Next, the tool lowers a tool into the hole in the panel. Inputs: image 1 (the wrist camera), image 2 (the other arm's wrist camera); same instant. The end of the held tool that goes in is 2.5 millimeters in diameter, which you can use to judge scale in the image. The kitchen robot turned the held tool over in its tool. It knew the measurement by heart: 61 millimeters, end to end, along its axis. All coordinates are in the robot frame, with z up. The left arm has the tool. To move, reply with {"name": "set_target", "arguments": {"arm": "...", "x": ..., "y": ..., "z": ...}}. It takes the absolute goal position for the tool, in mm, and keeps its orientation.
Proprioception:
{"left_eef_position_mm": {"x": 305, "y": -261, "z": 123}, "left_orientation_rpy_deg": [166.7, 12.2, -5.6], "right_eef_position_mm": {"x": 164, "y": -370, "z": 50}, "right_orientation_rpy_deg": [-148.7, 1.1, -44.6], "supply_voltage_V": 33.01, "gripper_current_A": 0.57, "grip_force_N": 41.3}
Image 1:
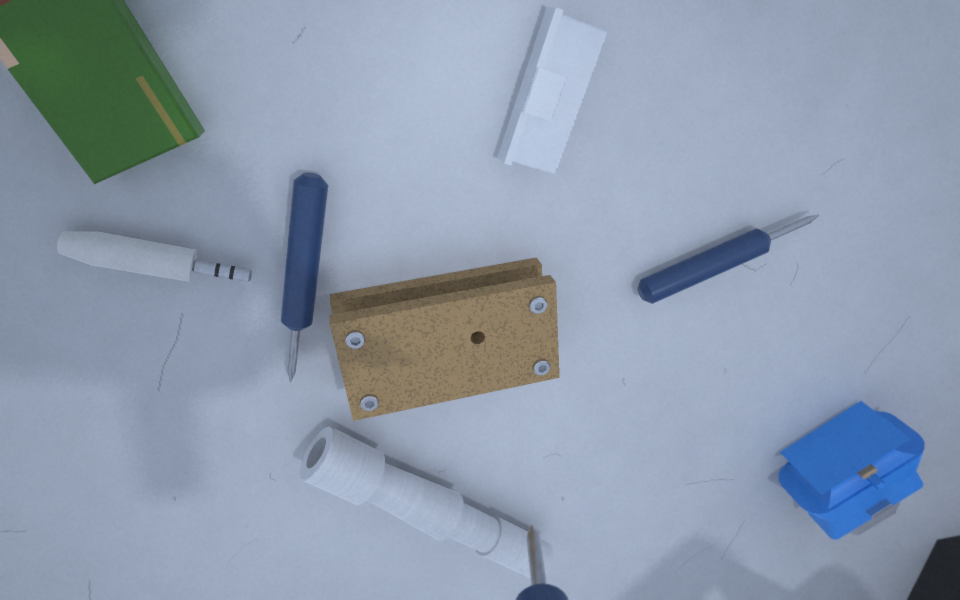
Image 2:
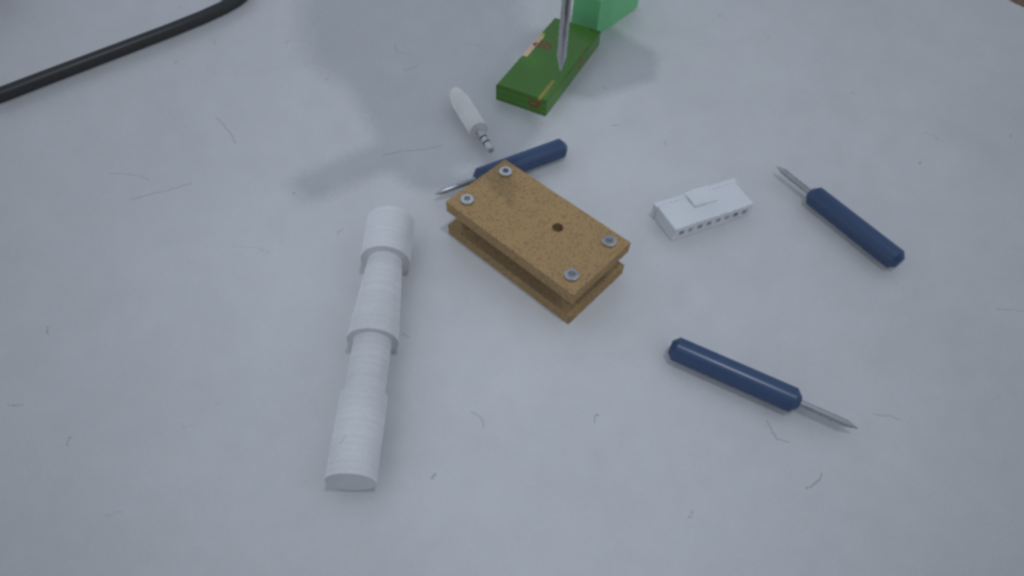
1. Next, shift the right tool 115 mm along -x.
{"name": "set_target", "arguments": {"arm": "right", "x": 49, "y": -370, "z": 50}}

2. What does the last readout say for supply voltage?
33.01 V
